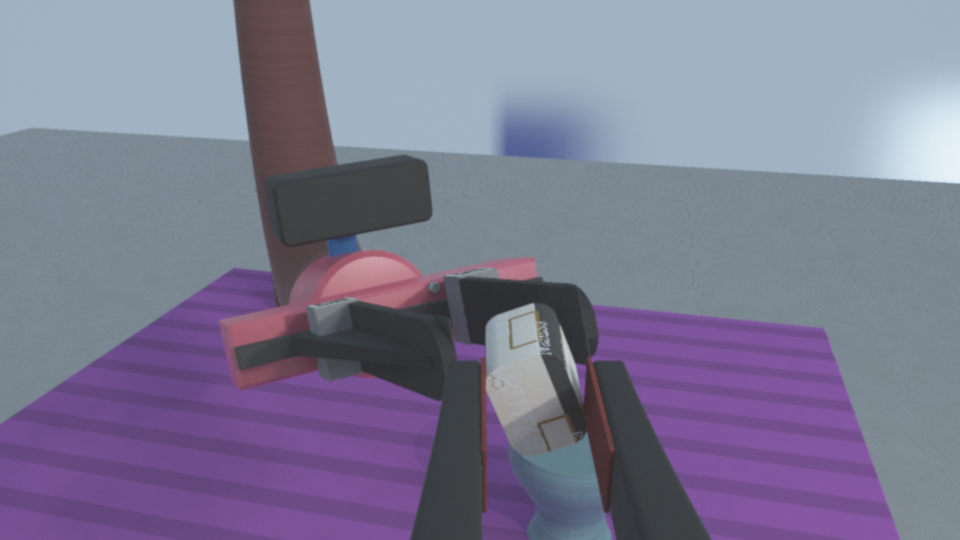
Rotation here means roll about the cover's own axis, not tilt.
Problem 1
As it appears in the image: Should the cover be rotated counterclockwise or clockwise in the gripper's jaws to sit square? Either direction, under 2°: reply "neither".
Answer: clockwise
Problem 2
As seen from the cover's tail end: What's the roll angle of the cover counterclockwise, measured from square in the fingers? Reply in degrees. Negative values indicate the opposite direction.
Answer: 21
